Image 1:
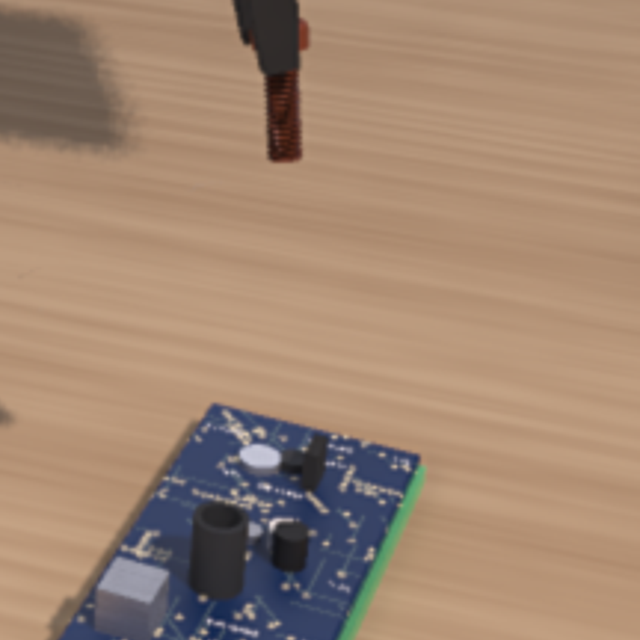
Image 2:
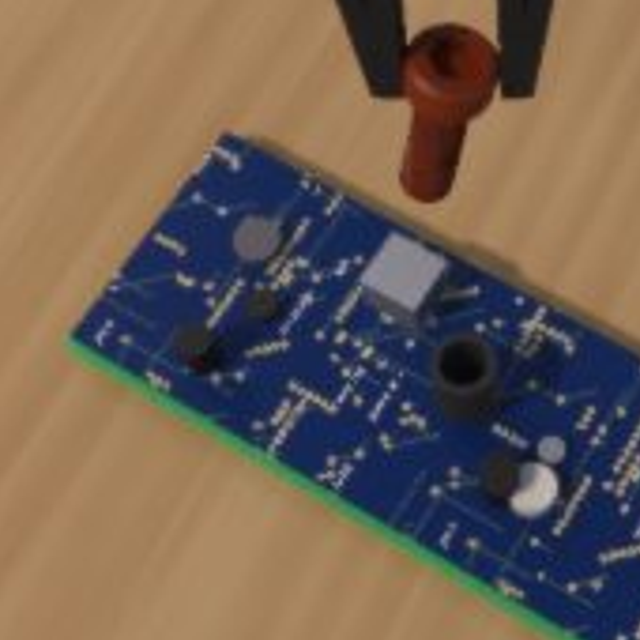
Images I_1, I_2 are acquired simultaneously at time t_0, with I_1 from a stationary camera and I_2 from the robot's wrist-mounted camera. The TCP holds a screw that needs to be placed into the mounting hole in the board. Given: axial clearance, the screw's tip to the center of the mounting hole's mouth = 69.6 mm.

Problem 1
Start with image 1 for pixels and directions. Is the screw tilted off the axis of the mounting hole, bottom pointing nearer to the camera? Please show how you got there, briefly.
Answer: If it were straight, the screw would be seen about 65° from end-on
It's seen about 74° from end-on
Its rear end leans 74 - 65 = 9° further from the camera, so its bottom points nearer to the camera
=> yes
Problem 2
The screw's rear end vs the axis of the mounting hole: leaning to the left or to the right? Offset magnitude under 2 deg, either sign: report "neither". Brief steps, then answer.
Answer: Bottom at (284,158)
10 mm back along its center line: (282,99)
If it were straight, that would be at (290,102)
The difference has a component of 7.8 px to the left
At about 6.28 px/mm, that's 7.8 / 6.28 = 1.2 mm
Its rear end leans asin(1.2 / 10) = 7° that way, so its bottom points to the right
=> left
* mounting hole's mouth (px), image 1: (221,516)
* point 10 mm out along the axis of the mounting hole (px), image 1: (225,468)
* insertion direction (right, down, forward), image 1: [-0.01, 0.92, 0.38]
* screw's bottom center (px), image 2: (426,181)
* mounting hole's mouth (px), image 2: (463,363)
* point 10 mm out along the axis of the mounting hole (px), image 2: (459,338)
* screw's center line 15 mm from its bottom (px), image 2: (443,104)
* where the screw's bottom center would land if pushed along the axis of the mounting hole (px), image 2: (458,397)
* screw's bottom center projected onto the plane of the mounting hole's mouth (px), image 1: (251,517)
